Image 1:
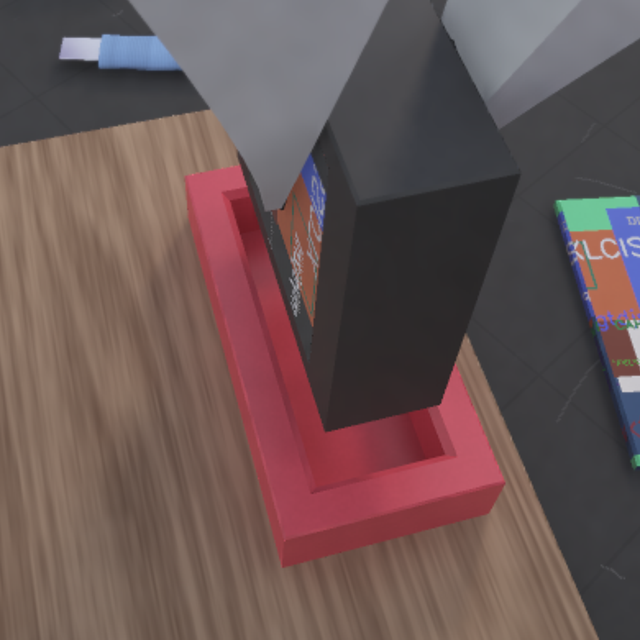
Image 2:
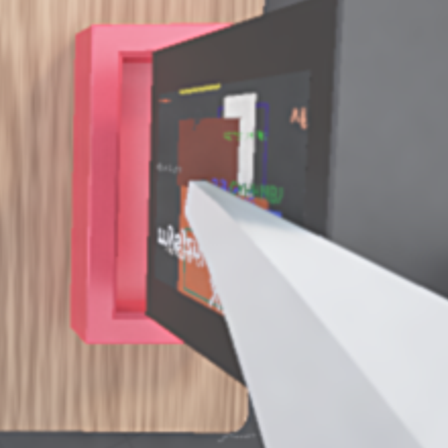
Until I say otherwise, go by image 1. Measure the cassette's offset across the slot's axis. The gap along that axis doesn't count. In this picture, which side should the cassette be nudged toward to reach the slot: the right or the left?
It should be nudged toward the right.

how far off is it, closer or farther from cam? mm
farther, 1 mm

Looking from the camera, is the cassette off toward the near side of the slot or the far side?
Far side

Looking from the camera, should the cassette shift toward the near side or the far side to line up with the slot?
Near side
